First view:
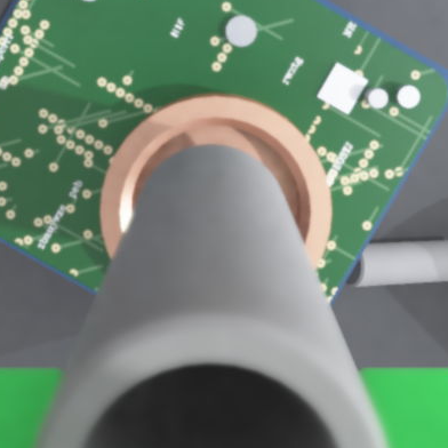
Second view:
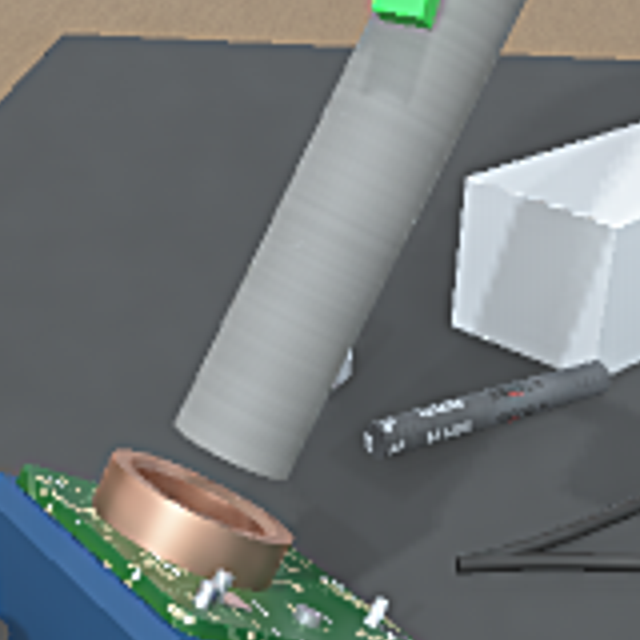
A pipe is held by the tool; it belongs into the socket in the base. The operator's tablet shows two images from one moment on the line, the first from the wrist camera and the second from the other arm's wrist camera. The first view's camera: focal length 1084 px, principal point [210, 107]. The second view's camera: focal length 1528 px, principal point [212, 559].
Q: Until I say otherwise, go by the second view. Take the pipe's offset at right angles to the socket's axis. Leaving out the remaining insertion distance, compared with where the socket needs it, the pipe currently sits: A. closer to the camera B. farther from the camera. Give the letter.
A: B
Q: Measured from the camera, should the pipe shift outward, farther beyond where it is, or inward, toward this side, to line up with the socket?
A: Inward
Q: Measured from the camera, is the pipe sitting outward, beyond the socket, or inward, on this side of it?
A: Outward
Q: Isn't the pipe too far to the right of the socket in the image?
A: Yes
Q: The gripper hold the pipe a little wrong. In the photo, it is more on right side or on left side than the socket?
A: Right side
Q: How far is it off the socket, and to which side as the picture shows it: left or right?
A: 1 mm to the right
